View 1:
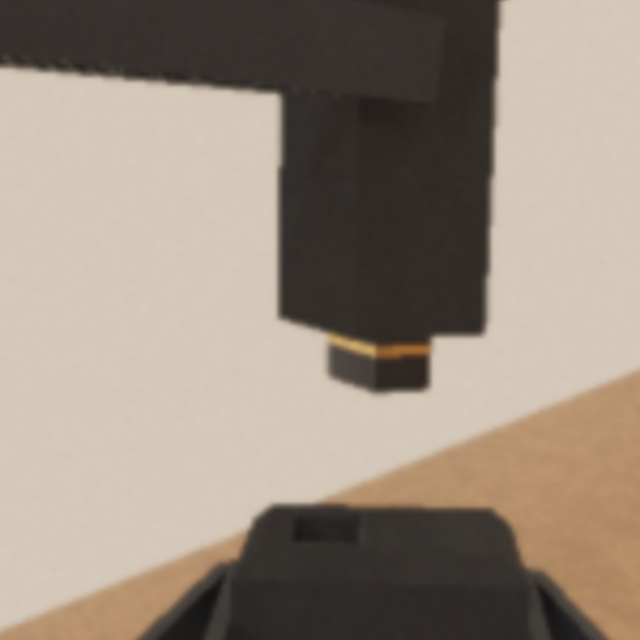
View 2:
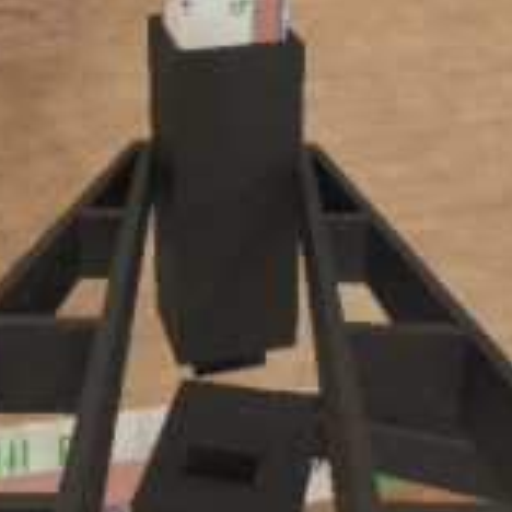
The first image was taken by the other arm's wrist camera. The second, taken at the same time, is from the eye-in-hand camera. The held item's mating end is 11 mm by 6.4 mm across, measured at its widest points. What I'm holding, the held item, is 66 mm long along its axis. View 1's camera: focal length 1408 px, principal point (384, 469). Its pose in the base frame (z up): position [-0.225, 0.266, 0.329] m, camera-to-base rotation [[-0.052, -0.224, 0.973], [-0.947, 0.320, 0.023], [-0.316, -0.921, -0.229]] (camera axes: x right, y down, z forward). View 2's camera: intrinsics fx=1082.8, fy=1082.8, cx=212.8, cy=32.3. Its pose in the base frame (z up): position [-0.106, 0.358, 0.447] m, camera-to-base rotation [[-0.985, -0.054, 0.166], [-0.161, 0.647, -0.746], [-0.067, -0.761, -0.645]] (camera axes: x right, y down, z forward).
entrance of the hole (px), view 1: (326, 525)
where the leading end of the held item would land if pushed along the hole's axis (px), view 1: (373, 526)
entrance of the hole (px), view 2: (220, 461)
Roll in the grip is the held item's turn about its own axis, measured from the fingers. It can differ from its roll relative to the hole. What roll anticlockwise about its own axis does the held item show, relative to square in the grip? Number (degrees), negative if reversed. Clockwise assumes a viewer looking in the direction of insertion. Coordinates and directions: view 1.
16
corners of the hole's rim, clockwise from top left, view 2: (189, 440), (261, 452), (253, 484), (178, 471)
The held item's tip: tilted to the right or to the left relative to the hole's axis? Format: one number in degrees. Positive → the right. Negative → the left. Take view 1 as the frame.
0
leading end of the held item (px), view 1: (377, 384)
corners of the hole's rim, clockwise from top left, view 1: (298, 511), (360, 512), (358, 541), (290, 539)
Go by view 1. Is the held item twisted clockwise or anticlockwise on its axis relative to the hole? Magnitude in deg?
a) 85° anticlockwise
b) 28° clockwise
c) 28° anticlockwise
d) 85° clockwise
c
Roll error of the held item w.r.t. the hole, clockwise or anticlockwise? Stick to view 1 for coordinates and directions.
anticlockwise
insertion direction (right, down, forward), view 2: [0.01, 0.94, 0.35]
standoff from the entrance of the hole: 15.0 mm
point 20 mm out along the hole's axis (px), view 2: (219, 352)
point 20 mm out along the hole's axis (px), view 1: (330, 335)
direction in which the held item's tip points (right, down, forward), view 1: [-0.03, 0.97, 0.22]
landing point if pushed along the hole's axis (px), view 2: (225, 439)
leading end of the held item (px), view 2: (224, 359)
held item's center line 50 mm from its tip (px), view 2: (223, 51)
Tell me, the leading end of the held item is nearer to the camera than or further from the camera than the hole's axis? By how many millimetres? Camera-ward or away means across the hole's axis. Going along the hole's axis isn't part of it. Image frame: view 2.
further, 4.8 mm
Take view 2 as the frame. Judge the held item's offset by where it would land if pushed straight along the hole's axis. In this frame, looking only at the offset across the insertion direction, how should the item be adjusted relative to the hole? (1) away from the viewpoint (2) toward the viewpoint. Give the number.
2
